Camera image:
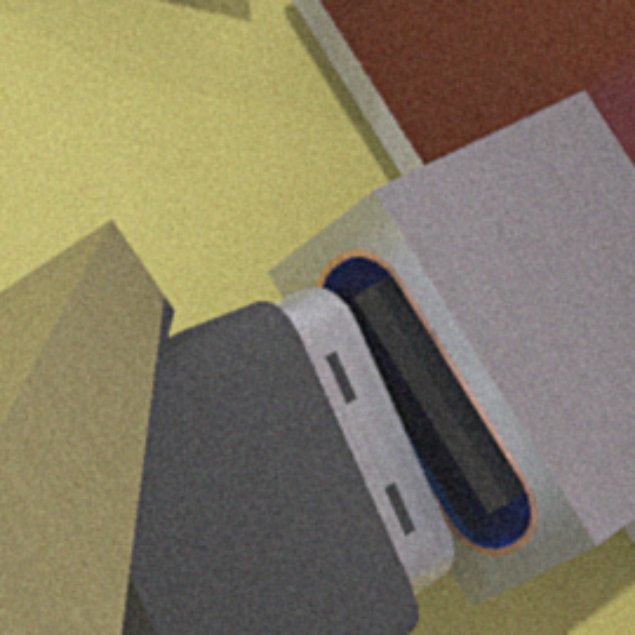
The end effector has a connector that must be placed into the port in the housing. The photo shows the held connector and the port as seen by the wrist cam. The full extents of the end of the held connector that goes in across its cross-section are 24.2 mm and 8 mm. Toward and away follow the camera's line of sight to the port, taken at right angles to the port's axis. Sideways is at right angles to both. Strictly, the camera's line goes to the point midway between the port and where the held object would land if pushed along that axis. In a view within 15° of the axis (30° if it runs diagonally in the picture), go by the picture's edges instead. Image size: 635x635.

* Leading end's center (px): x=367, y=434
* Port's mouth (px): x=424, y=402
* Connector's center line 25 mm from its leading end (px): x=142, y=568
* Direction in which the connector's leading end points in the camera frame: [0.69, -0.31, 0.66]

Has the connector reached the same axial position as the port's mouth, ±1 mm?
No
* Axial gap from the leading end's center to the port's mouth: 3 mm
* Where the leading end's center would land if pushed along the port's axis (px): x=394, y=418

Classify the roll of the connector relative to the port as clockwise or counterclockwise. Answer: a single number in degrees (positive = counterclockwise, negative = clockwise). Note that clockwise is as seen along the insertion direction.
-11

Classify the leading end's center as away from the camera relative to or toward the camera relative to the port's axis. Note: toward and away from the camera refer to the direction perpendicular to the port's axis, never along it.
Away

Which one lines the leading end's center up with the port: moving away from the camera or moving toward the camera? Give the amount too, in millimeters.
Toward, 4 mm

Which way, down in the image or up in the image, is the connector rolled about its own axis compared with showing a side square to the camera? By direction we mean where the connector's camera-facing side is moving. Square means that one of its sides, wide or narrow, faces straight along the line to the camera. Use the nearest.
Down
